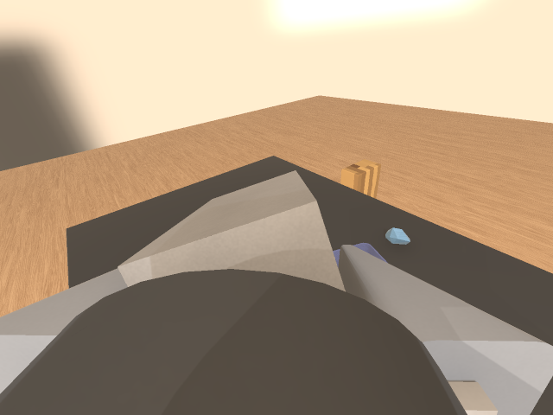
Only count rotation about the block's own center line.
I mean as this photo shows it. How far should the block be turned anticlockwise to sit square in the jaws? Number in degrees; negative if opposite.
-19
